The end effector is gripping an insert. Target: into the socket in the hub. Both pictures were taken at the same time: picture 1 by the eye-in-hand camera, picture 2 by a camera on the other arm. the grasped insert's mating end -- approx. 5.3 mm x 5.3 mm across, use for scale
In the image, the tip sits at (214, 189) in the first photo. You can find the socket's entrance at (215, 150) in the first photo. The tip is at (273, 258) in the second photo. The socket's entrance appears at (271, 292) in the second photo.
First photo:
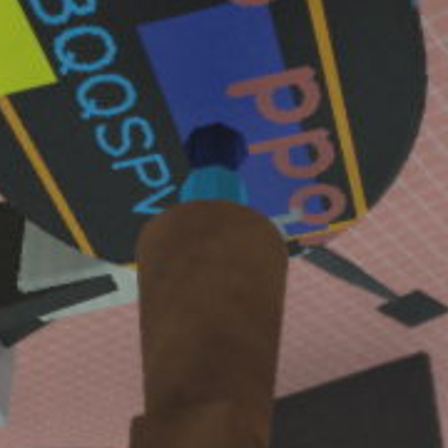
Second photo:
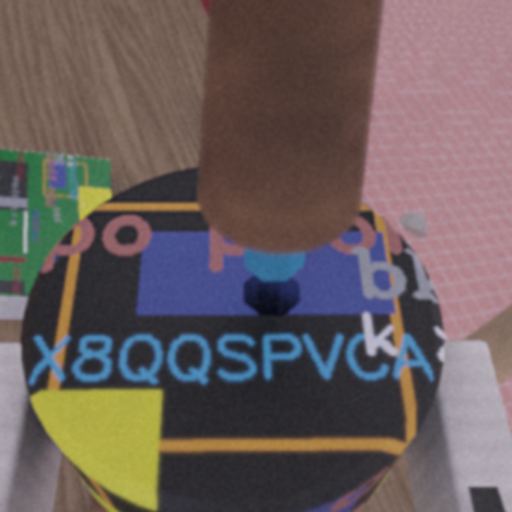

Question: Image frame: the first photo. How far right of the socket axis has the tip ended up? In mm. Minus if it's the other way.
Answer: 0.0
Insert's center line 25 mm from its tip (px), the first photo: (208, 427)
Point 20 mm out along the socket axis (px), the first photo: (211, 321)
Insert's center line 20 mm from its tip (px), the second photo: (291, 48)
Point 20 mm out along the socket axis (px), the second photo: (287, 121)
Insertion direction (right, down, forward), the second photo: [-0.01, 0.48, 0.87]
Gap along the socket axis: 5.2 mm
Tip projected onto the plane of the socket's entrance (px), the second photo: (270, 292)
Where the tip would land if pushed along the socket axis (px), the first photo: (215, 149)
